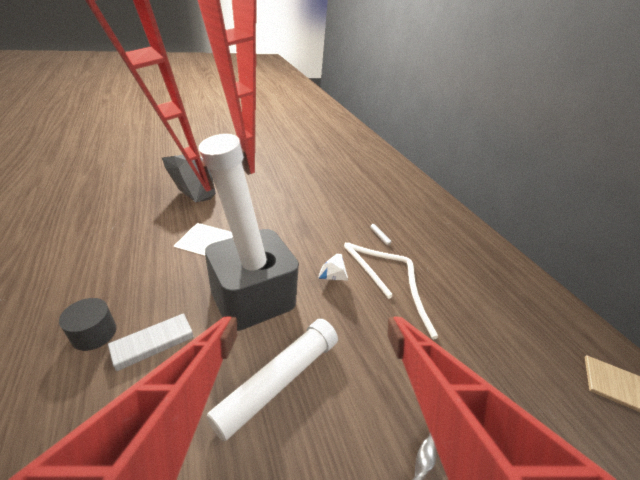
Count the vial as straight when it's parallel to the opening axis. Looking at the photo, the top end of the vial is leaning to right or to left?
left
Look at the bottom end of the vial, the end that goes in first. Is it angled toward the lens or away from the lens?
away
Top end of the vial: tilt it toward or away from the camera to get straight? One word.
away
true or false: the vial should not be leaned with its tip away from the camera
true
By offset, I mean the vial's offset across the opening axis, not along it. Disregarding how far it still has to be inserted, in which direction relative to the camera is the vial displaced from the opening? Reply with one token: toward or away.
toward
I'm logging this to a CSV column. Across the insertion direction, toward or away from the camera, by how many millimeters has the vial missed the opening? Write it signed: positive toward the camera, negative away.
4
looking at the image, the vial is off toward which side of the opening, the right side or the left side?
the left side
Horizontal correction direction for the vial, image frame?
right
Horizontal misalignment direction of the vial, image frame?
left
